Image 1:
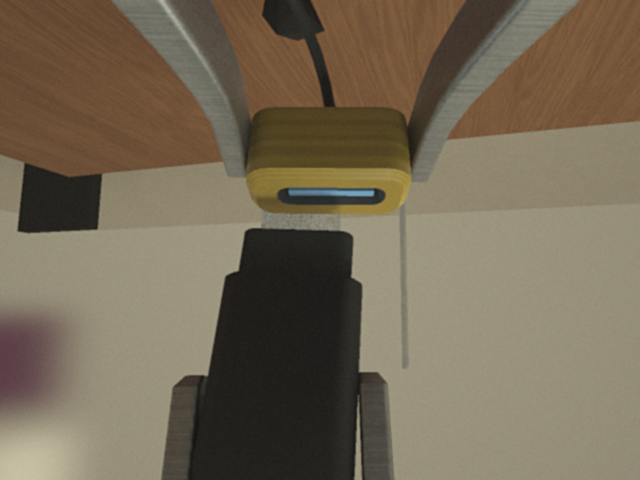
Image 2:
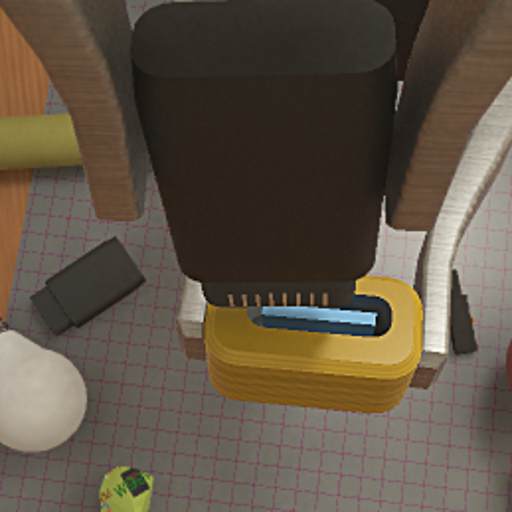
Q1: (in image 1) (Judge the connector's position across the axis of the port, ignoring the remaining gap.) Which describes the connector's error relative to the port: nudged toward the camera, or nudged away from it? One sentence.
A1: It's nudged away from the camera.

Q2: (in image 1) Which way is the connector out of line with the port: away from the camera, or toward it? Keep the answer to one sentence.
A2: It is out of line away from the camera.

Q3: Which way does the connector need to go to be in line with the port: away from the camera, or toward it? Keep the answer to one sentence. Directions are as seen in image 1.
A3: It needs to go toward the camera.

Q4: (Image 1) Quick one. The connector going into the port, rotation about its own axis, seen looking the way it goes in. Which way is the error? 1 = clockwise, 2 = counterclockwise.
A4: 2

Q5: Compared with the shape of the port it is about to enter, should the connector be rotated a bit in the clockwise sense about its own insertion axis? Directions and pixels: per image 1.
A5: Yes

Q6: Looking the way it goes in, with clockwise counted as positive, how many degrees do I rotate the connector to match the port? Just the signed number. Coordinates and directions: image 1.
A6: +5

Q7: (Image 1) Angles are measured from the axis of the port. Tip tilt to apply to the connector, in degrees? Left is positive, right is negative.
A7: +4°

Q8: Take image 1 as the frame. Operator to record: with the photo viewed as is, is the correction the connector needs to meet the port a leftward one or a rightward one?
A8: Rightward

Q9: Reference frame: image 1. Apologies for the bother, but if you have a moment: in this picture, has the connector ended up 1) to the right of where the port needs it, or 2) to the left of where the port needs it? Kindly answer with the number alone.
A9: 2
